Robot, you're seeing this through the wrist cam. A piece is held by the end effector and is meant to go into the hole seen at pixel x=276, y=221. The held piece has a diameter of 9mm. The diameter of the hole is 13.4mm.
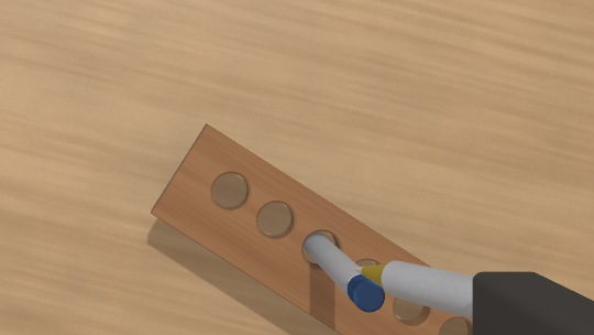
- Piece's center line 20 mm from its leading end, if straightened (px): (379, 289)
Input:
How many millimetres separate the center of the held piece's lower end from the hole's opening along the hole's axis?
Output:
Hard to tell from nearly end-on: about 35 to 62 mm. A look from the side would settle it.
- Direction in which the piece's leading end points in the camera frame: [-0.30, 0.13, 0.95]
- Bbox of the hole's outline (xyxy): [258, 202, 294, 239]
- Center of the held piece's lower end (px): (356, 268)
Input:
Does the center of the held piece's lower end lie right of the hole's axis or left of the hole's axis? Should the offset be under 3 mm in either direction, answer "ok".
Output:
Right
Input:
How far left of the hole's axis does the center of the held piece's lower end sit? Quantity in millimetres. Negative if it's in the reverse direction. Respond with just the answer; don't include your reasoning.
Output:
-12.1
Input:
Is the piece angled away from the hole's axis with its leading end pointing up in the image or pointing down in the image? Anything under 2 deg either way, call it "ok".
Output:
Down
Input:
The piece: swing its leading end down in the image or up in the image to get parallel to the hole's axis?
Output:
Up
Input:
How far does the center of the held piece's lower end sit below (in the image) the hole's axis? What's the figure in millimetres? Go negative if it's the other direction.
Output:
2.1
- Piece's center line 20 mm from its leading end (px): (400, 279)
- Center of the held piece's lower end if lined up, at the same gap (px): (312, 261)
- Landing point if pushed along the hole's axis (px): (309, 226)
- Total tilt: 18.0 deg
